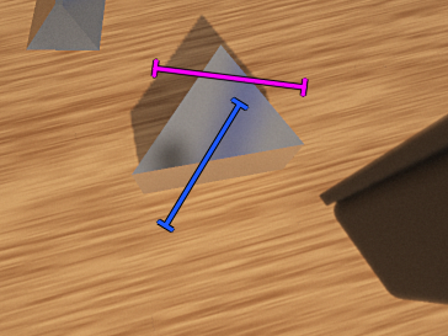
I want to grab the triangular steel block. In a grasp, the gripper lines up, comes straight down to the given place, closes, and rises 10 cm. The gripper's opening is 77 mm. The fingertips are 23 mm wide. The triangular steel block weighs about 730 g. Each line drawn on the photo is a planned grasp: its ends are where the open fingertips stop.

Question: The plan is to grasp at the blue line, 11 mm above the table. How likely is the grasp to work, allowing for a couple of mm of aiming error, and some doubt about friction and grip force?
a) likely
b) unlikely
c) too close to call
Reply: b
